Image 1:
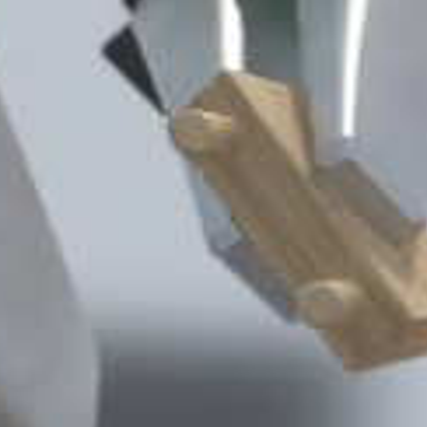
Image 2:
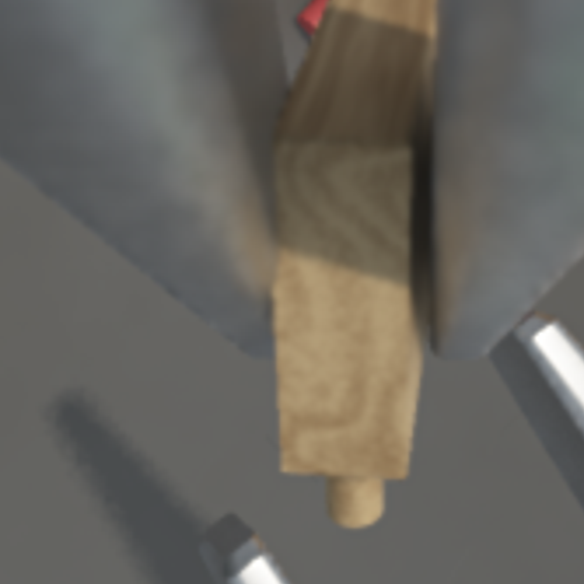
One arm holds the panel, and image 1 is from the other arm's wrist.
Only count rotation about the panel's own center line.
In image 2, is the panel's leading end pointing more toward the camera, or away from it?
away
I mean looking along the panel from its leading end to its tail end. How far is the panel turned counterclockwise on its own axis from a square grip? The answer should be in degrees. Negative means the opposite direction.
4
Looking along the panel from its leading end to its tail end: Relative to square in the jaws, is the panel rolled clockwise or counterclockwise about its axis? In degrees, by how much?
4° counterclockwise
